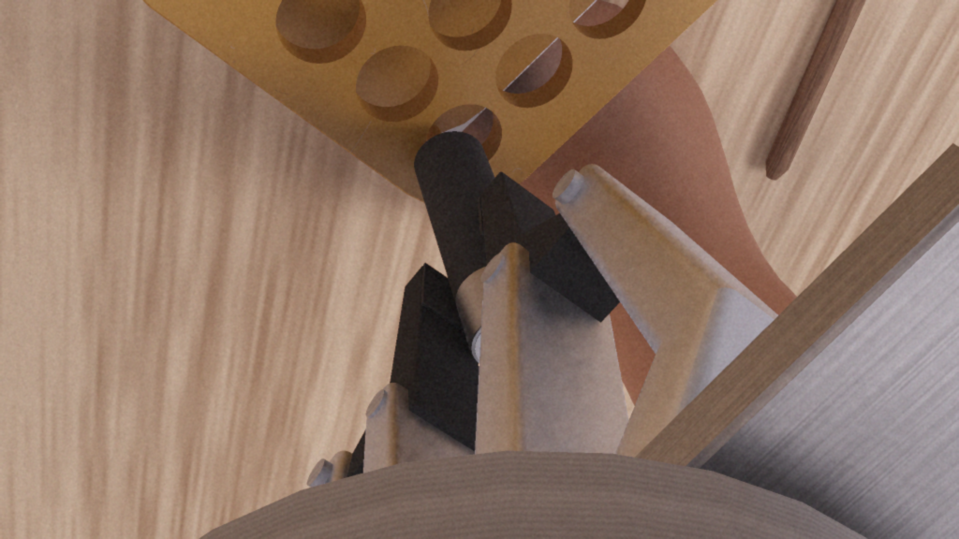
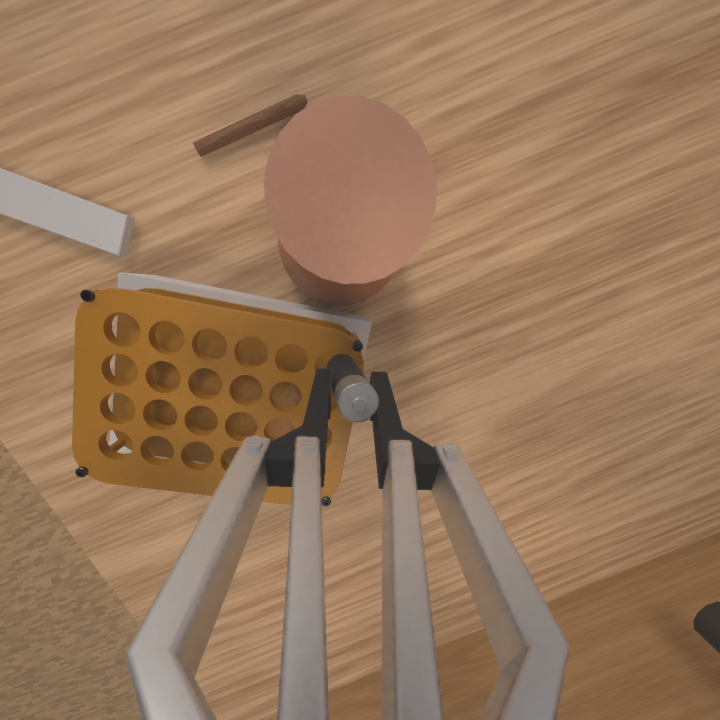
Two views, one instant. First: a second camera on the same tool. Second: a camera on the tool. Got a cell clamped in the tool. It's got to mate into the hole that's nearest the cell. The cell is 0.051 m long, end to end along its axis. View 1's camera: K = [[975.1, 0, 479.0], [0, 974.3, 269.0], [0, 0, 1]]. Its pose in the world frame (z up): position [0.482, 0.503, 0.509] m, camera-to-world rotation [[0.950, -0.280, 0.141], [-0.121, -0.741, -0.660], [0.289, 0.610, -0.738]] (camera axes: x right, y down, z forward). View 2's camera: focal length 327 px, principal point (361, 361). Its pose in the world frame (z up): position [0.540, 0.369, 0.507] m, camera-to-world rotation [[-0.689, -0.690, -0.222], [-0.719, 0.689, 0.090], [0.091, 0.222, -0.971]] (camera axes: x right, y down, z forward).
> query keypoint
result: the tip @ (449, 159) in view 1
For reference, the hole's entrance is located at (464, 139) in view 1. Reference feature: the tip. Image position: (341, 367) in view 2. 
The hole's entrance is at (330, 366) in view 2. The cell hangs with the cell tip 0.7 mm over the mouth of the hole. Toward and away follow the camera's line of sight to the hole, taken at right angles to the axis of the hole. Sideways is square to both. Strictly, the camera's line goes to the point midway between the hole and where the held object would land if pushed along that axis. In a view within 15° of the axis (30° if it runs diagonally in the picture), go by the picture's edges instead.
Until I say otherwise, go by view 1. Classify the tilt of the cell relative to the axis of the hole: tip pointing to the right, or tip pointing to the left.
right
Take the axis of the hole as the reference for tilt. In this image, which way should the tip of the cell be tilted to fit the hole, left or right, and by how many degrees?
Left, 5 degrees
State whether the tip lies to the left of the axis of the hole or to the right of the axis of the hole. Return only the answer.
left
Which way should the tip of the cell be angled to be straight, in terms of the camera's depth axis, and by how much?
Away from the camera, 2°
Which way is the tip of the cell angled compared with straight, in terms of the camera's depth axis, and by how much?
Toward the camera, 2°
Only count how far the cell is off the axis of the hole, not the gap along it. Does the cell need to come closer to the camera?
Yes.
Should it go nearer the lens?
Yes
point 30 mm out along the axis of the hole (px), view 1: (512, 227)
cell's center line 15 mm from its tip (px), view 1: (465, 207)
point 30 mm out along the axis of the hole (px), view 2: (330, 384)
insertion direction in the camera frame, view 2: [-0.09, -0.22, 0.97]
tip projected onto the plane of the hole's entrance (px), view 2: (341, 367)
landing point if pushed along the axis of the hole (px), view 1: (448, 158)
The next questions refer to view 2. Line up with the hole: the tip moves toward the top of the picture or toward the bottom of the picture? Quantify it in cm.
0.05 cm up
